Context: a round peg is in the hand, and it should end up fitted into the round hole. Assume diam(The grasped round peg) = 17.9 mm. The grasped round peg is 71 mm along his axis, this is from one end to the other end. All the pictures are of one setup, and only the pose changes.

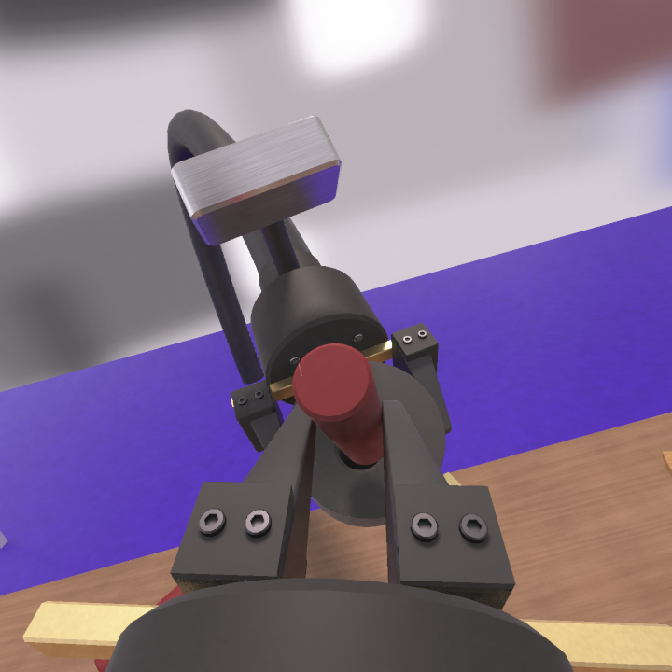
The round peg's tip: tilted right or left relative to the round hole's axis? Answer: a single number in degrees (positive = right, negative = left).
6.1
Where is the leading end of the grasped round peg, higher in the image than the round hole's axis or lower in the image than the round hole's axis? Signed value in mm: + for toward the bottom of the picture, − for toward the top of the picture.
1.2

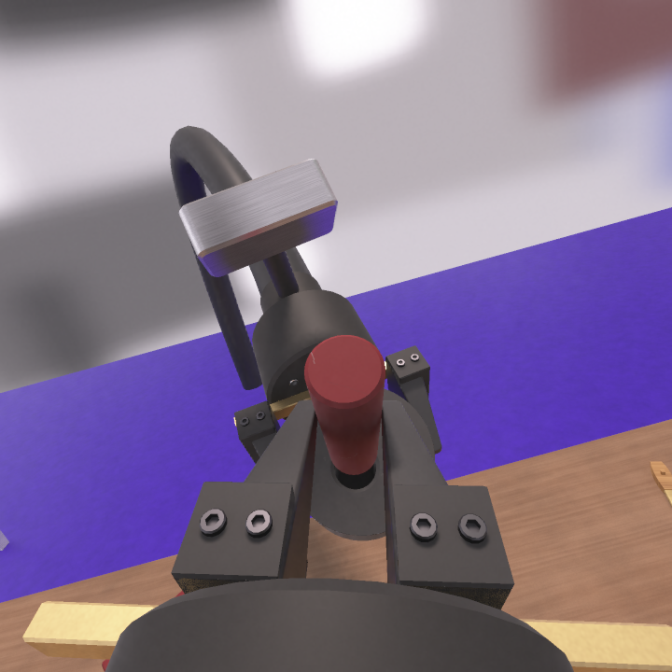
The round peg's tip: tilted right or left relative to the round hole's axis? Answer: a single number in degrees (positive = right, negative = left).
0.0
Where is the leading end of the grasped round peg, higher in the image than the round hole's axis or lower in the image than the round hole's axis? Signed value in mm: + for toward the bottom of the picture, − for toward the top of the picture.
0.0

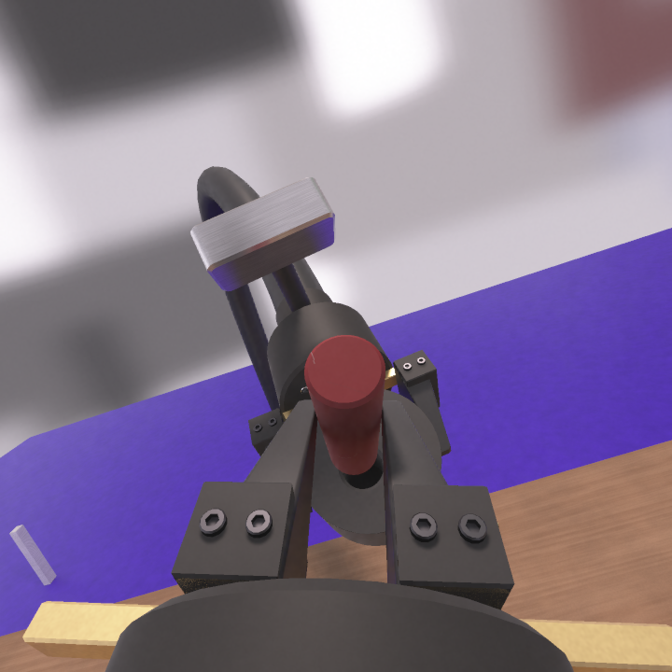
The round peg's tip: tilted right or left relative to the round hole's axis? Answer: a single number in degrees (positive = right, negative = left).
-3.7
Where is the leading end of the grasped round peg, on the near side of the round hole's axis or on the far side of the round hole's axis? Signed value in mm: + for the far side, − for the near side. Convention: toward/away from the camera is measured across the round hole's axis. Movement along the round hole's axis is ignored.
-2.6

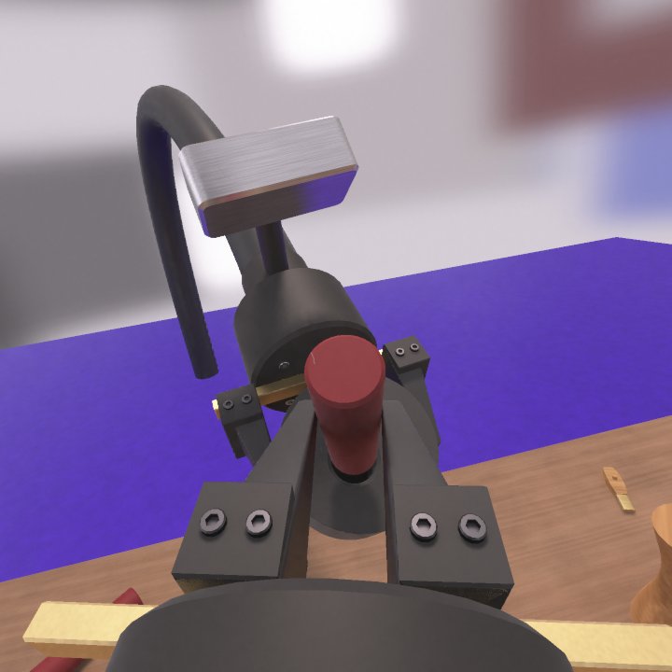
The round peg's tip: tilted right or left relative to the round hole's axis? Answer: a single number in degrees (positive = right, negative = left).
8.6
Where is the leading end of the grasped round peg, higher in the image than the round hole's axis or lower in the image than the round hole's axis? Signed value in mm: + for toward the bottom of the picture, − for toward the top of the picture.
-0.5

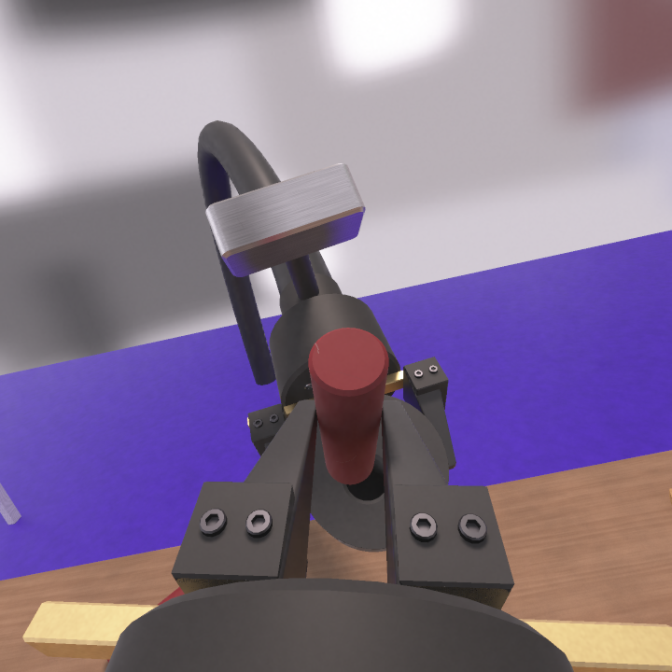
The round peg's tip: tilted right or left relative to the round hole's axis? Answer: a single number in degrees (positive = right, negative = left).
-1.8
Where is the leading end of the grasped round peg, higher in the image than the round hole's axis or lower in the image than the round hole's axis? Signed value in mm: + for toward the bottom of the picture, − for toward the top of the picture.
-0.9

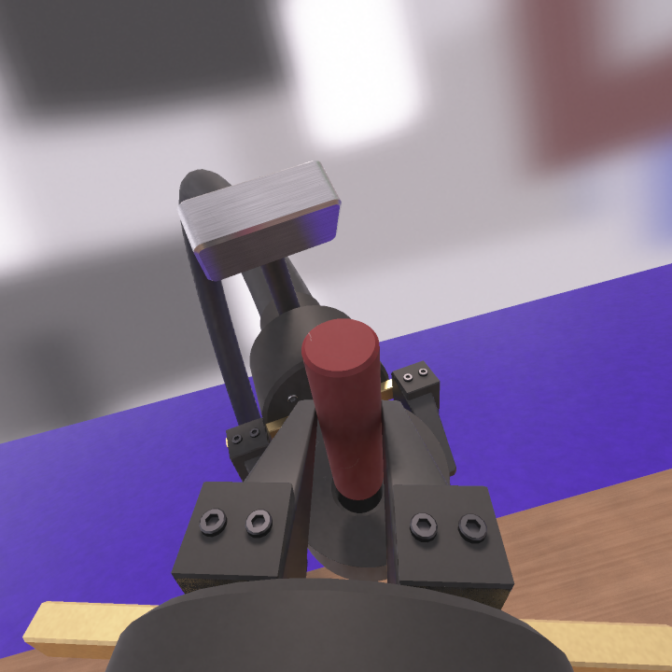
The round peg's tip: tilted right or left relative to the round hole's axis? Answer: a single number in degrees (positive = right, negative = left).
1.9
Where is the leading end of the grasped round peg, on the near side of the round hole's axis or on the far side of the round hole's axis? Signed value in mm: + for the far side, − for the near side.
0.1

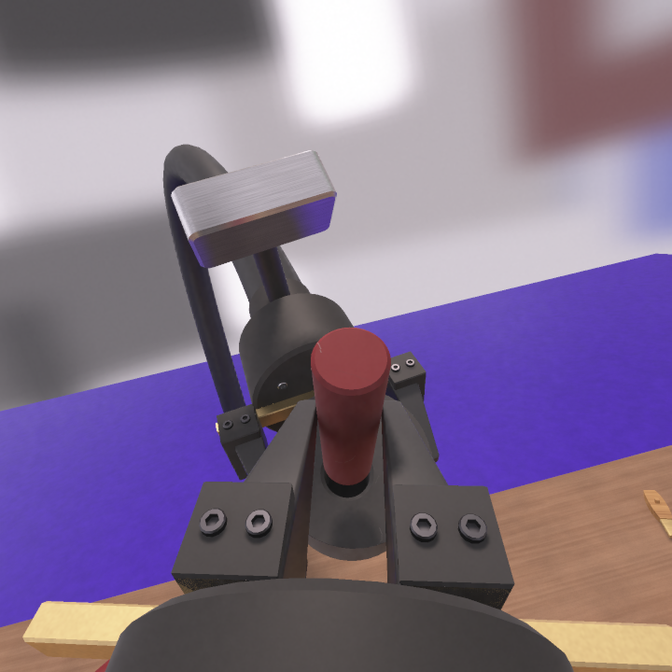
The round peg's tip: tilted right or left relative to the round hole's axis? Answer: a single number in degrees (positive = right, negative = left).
0.0
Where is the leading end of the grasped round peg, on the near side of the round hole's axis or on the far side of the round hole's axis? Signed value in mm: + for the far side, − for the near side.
0.0

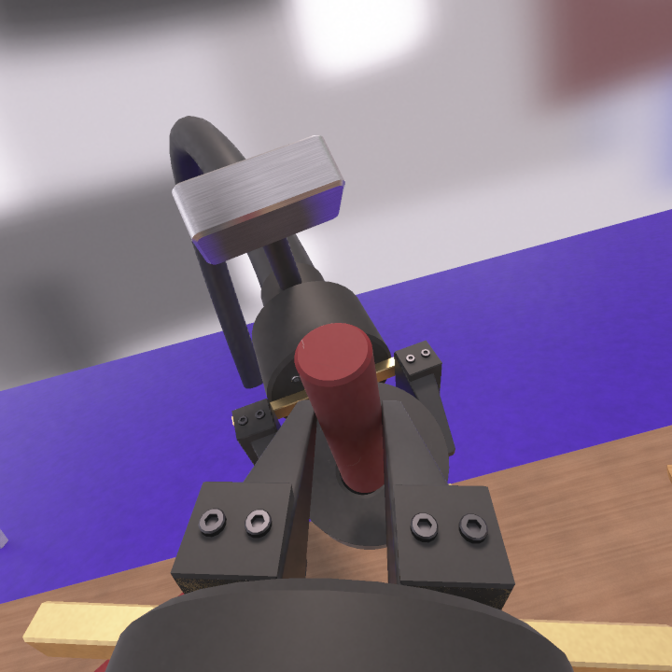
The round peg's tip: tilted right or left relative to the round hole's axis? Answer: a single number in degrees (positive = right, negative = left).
5.6
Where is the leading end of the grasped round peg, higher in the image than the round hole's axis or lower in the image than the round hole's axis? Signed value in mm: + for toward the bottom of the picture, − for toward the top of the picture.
2.6
